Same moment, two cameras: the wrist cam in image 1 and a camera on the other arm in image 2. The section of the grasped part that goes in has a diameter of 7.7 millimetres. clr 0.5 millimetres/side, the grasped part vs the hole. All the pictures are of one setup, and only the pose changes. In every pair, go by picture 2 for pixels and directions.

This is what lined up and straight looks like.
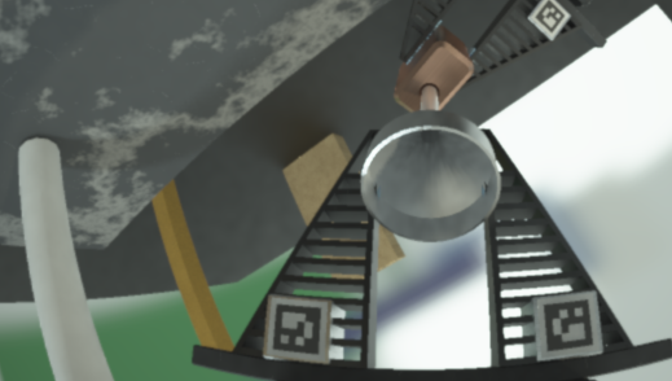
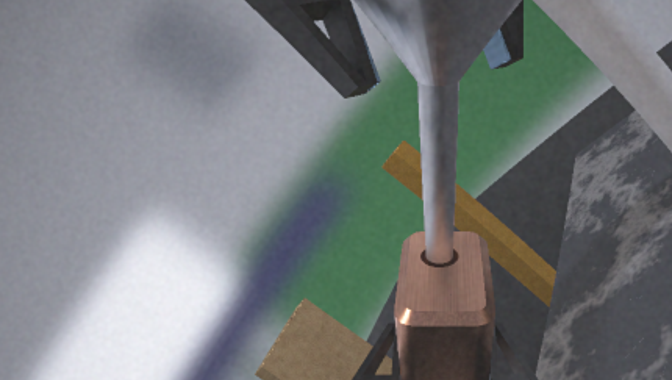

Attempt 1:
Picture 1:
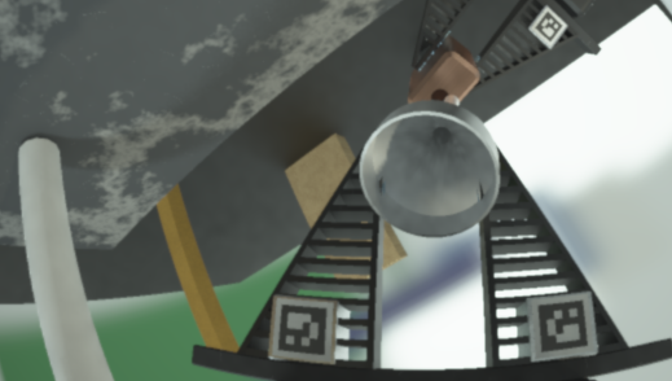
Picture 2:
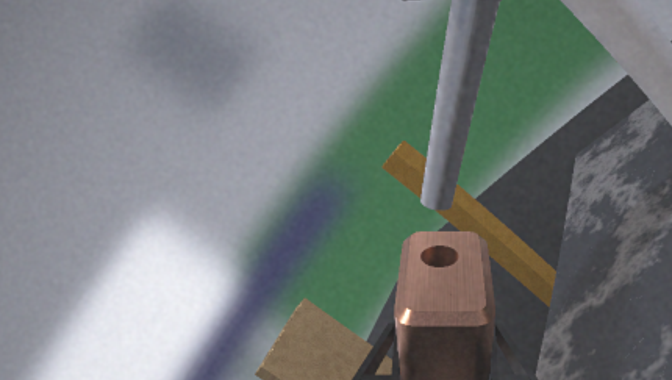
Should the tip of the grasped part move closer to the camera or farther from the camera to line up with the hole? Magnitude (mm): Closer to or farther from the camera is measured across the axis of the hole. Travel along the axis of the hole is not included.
farther, 6.2 mm
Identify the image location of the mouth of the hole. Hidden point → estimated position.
(439, 256)
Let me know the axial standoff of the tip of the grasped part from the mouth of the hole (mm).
17.0 mm

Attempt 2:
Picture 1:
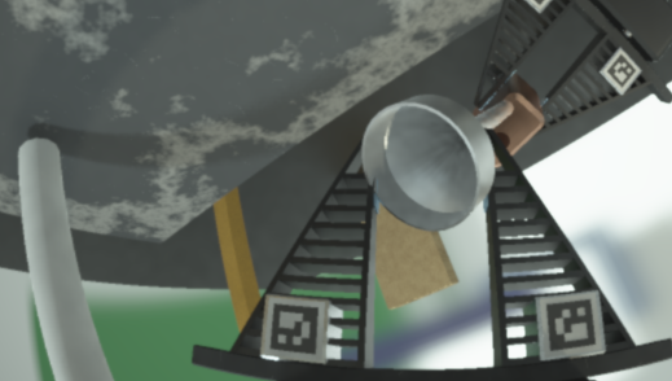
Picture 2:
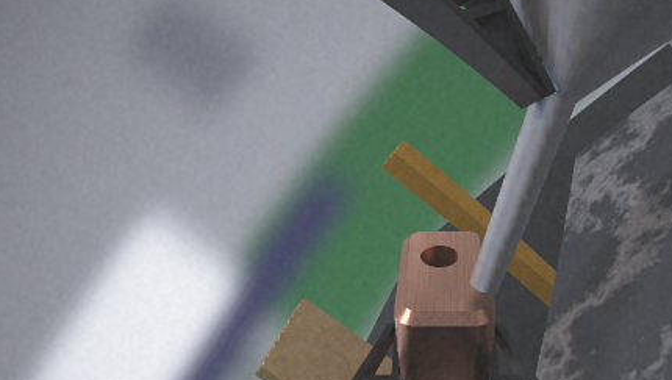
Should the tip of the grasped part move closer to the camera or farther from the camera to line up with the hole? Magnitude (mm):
farther, 13.0 mm
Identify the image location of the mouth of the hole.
(439, 256)
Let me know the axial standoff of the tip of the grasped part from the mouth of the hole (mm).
2.1 mm

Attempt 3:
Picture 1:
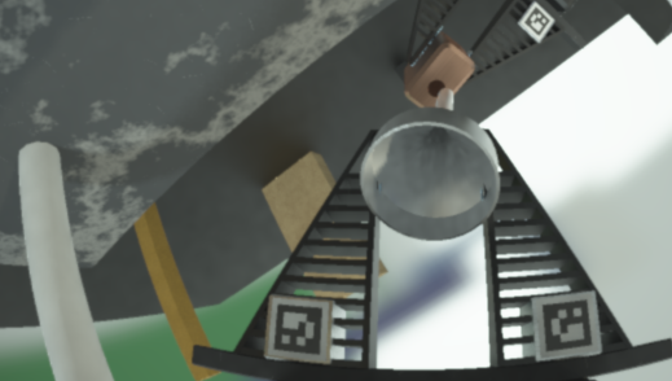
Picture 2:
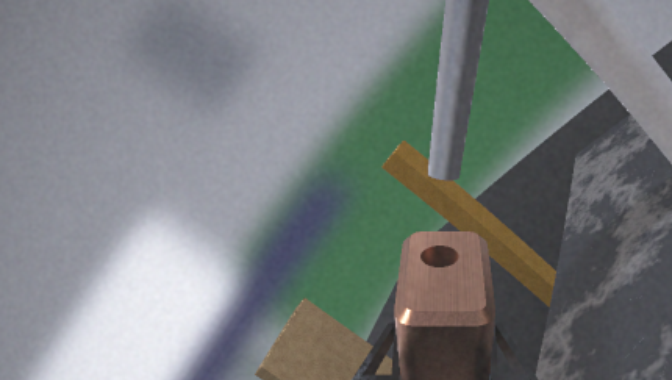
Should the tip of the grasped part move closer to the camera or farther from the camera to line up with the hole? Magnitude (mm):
farther, 4.2 mm
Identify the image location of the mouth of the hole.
(439, 256)
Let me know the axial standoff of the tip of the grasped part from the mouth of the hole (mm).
22.0 mm

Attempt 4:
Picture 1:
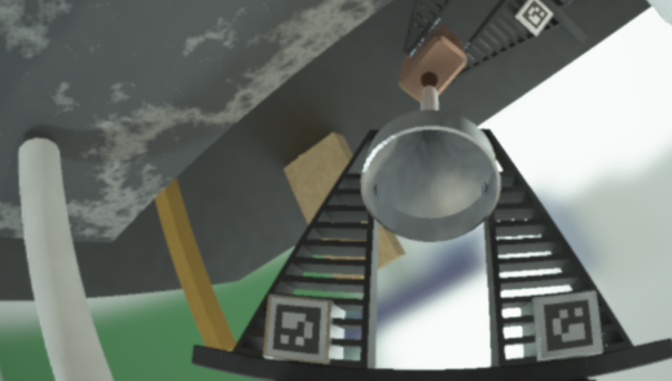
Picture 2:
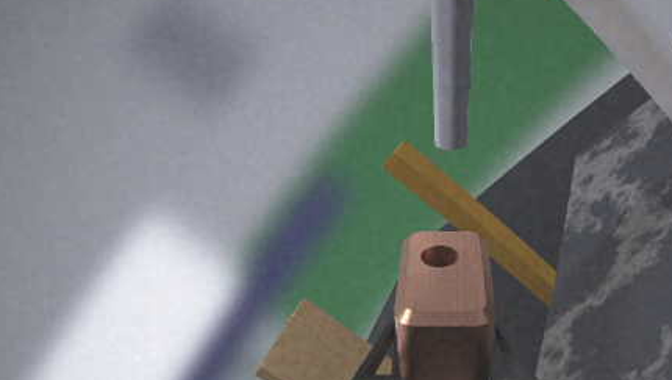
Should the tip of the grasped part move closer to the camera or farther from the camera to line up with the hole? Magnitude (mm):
farther, 2.8 mm
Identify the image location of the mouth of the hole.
(439, 256)
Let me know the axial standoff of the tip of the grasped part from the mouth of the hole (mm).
28.0 mm
